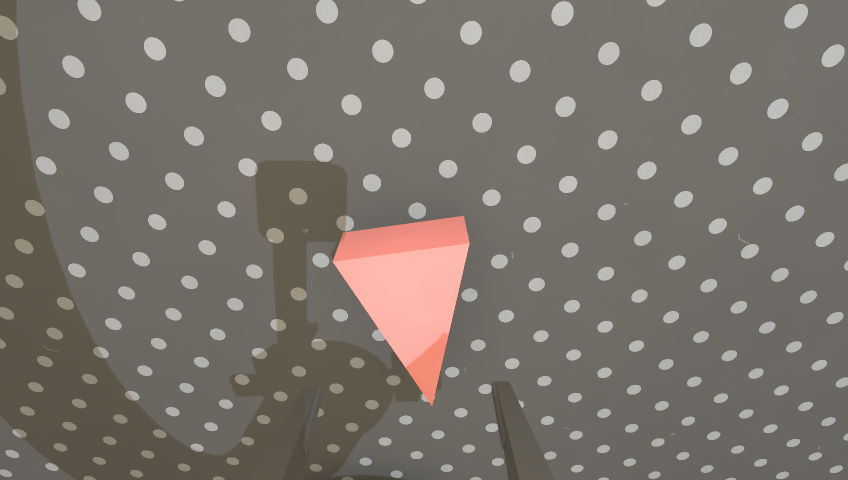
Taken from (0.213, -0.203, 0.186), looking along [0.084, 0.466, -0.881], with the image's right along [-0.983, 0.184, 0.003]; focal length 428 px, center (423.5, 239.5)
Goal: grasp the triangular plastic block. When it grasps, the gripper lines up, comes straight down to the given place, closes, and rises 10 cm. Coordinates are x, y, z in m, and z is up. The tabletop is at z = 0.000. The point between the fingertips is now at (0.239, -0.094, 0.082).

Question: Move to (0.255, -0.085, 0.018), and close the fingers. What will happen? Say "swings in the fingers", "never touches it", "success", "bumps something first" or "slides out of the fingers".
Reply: bumps something first
